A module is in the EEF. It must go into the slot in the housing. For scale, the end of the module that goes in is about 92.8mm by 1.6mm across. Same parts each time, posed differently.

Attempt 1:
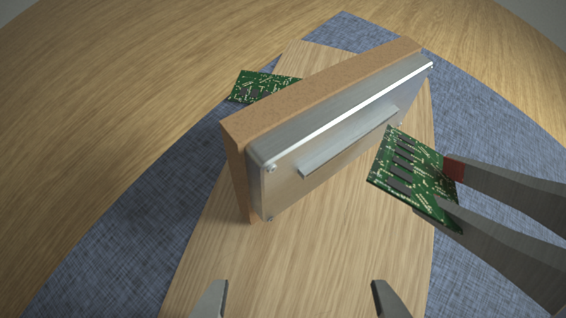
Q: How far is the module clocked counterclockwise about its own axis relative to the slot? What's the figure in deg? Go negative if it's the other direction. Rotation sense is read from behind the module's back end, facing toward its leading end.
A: -27
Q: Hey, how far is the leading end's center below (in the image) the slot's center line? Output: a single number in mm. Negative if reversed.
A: -7.0
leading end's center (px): [379, 145]

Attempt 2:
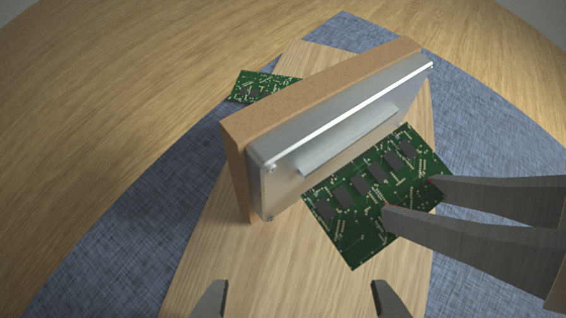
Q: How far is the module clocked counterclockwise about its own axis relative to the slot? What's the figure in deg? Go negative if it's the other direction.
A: 16
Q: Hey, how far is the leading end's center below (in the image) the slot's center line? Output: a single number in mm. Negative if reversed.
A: 8.6
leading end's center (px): [357, 156]

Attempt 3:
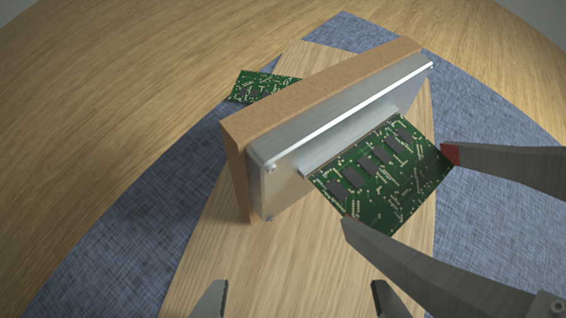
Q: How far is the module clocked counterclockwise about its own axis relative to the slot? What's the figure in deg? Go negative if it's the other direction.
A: 0
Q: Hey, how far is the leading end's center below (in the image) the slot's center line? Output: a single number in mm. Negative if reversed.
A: -0.1
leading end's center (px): [359, 141]

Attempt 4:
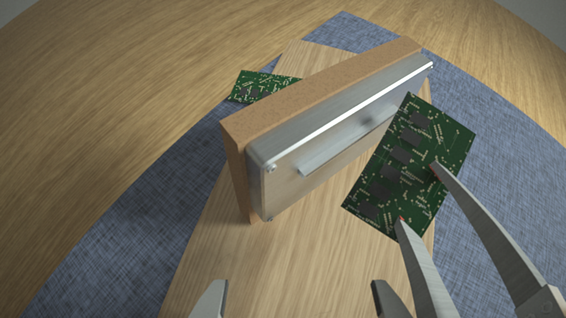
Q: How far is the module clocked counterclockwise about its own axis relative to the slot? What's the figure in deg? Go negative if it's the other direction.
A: 30
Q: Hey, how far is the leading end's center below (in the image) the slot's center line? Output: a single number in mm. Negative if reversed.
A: -5.3
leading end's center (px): [376, 146]

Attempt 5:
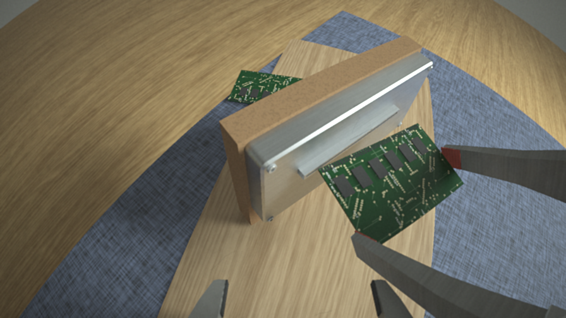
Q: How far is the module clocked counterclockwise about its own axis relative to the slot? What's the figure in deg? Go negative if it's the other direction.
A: 0
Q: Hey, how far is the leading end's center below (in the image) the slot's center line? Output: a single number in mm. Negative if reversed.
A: -5.8
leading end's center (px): [374, 143]
